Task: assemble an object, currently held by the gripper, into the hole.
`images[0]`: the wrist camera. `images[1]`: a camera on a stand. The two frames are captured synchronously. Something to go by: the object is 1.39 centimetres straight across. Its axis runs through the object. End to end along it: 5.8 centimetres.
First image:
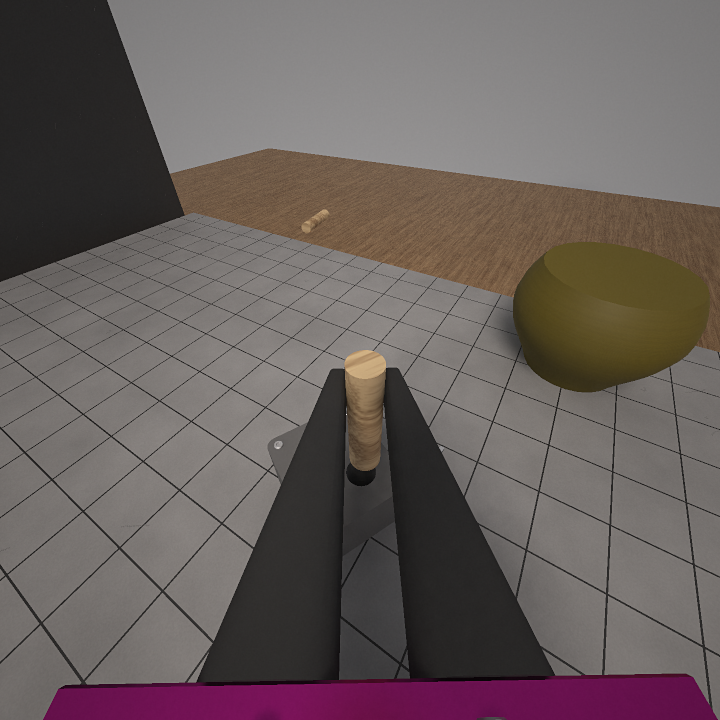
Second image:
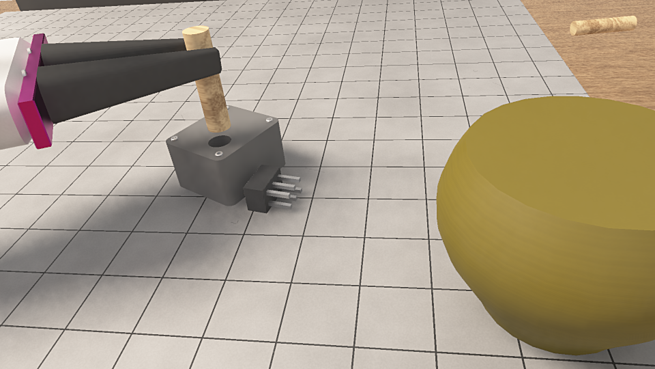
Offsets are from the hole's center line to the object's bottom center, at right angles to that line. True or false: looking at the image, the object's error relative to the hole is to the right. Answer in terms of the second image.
True
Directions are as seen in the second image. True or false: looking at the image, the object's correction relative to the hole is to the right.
False
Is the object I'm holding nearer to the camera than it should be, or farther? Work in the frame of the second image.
It's nearer than it should be.
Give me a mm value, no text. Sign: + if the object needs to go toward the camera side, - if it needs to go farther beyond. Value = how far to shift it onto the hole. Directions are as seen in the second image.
-2
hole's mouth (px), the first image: (361, 471)
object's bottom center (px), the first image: (364, 456)
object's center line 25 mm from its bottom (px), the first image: (365, 423)
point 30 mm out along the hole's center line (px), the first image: (360, 435)
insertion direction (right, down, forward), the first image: [0.01, 0.73, 0.68]
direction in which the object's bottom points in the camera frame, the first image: [0.01, 0.73, 0.68]
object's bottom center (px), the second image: (219, 126)
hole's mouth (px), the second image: (219, 141)
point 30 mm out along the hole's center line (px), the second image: (208, 96)
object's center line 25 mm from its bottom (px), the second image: (209, 88)
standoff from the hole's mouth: 10 mm
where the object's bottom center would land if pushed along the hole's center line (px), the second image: (223, 141)
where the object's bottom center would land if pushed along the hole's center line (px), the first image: (364, 468)
